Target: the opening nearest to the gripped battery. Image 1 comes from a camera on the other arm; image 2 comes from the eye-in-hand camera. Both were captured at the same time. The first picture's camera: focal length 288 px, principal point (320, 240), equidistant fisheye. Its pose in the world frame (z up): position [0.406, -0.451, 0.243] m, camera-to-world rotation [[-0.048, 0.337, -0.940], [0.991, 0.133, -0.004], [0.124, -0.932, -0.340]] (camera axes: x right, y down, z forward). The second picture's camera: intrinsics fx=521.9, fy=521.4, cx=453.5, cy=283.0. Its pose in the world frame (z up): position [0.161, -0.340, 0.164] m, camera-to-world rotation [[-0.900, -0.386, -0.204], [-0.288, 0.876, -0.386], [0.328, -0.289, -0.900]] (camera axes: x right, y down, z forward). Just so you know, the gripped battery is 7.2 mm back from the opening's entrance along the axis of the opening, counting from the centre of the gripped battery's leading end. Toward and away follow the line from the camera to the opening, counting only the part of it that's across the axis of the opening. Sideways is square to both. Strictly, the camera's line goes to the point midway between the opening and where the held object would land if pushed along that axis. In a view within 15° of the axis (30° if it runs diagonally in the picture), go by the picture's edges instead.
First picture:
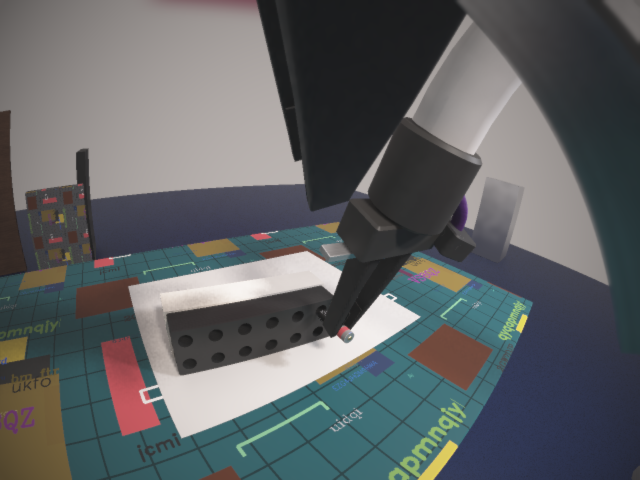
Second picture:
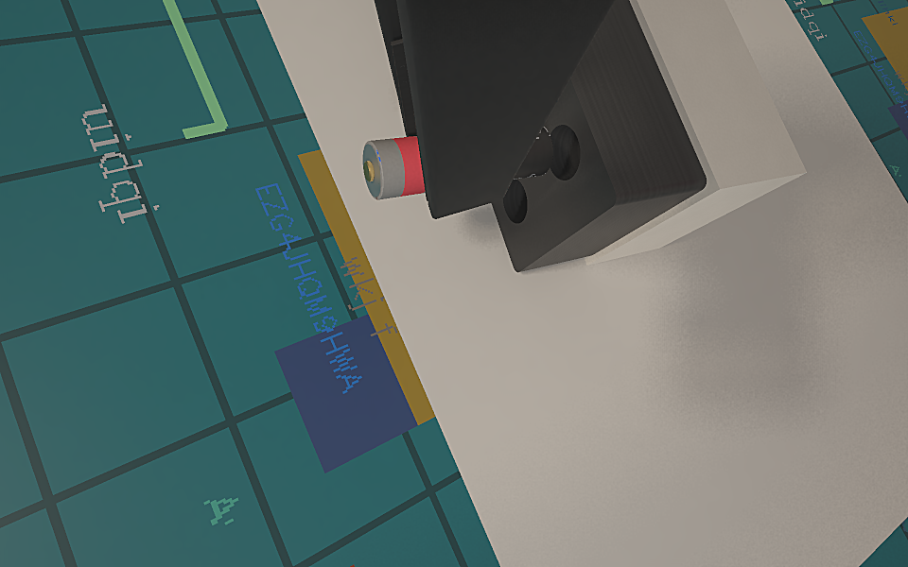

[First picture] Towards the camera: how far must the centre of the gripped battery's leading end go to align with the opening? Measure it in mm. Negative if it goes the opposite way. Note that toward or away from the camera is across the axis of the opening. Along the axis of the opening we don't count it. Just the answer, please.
-1.1

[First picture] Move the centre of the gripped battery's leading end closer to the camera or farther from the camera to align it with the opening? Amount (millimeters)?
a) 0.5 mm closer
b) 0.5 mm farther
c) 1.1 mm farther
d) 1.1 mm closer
c
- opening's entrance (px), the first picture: (321, 310)
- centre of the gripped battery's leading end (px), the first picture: (322, 314)
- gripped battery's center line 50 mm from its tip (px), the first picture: (349, 338)
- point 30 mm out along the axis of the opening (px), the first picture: (335, 324)
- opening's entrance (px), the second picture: (562, 153)
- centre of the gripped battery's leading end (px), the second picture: (538, 150)
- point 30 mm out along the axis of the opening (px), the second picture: (470, 165)
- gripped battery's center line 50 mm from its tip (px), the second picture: (371, 171)
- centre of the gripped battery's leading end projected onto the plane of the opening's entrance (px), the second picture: (559, 147)
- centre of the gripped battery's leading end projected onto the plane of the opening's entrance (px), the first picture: (319, 311)
